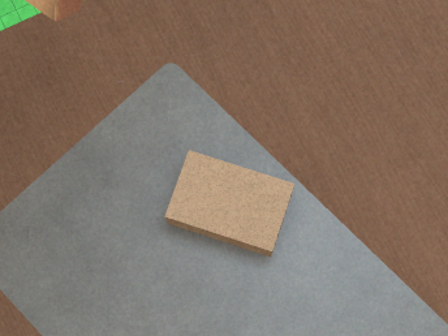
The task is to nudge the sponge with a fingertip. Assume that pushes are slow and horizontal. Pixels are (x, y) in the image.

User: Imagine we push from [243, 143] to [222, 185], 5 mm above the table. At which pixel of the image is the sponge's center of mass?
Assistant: [230, 203]

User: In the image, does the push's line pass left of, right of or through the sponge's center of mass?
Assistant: Left of it

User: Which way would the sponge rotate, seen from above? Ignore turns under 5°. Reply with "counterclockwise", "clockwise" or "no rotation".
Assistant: counterclockwise
